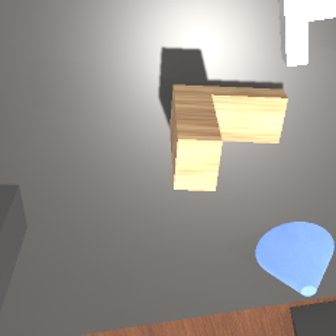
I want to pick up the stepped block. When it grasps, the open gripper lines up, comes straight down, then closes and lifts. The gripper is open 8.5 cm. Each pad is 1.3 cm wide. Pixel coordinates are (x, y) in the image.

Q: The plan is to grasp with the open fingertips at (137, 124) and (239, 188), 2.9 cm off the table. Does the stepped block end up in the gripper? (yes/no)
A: no
